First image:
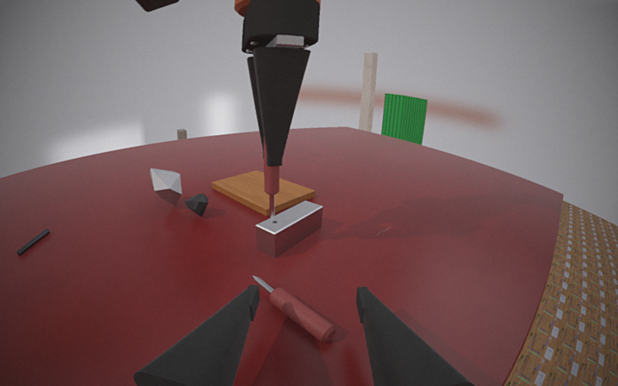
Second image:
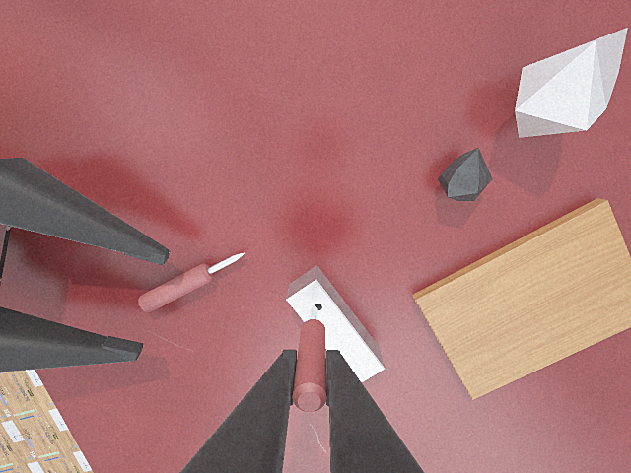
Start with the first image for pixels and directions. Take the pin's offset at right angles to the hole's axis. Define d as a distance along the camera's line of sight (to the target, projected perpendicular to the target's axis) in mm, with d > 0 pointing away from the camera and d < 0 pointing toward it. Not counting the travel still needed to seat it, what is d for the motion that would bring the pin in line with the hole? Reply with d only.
2.6

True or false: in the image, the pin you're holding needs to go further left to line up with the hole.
False

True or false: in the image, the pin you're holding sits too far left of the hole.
True

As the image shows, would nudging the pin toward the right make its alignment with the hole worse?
No
